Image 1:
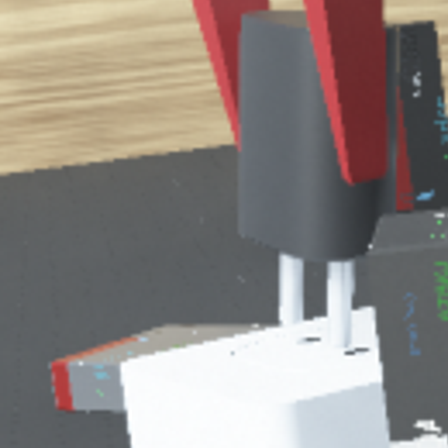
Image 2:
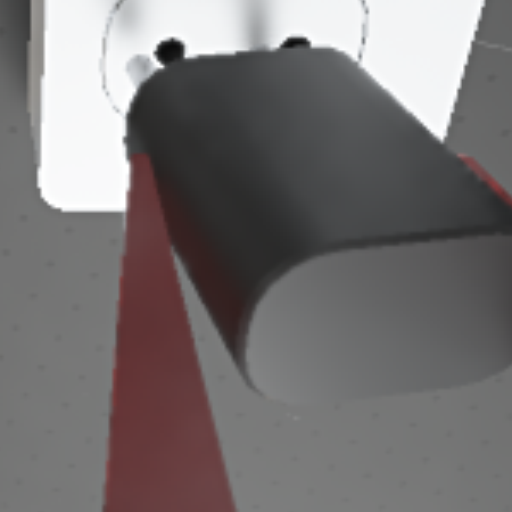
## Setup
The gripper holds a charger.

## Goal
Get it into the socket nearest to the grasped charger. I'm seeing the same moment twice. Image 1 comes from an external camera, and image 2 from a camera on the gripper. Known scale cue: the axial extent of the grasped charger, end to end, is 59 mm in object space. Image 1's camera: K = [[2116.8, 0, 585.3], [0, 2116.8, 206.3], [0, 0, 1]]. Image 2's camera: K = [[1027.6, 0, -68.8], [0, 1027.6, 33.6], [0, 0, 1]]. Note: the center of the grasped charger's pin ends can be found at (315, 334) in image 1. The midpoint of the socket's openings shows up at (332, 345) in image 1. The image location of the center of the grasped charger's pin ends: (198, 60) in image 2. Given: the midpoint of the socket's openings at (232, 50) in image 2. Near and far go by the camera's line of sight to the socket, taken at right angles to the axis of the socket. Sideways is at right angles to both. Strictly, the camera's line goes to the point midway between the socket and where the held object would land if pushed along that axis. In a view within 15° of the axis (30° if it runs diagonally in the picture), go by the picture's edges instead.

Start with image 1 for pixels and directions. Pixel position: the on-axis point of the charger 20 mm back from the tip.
(316, 229)

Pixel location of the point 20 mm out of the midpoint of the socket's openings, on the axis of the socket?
(318, 238)

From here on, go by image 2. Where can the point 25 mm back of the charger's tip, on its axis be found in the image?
(266, 147)

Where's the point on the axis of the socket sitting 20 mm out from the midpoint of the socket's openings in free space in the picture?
(268, 128)

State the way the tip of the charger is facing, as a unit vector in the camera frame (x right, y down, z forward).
[-0.12, -0.43, 0.89]

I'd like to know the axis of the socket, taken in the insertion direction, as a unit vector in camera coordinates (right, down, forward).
[0.00, -0.52, 0.86]

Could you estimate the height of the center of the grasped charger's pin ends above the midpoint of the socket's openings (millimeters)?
1.6

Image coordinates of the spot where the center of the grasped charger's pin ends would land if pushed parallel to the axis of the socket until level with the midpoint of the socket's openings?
(196, 54)

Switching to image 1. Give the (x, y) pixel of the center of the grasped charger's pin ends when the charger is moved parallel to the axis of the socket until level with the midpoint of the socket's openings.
(316, 343)

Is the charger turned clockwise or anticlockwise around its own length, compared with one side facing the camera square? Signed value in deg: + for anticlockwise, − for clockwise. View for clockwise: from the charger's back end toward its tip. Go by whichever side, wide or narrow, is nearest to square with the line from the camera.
28

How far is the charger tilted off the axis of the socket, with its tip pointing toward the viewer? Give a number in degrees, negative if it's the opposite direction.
-4

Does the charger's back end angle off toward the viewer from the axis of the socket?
yes

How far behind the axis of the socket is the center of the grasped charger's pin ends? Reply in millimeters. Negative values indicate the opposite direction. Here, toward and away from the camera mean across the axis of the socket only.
4.7

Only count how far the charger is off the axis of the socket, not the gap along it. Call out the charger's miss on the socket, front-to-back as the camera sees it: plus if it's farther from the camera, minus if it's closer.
+4.7 mm

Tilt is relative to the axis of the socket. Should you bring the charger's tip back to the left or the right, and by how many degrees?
The right, 8°

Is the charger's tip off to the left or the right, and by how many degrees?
The left, 8°

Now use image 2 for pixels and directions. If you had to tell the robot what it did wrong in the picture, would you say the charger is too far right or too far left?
I'd say it's too far left.

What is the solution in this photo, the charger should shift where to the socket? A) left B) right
B
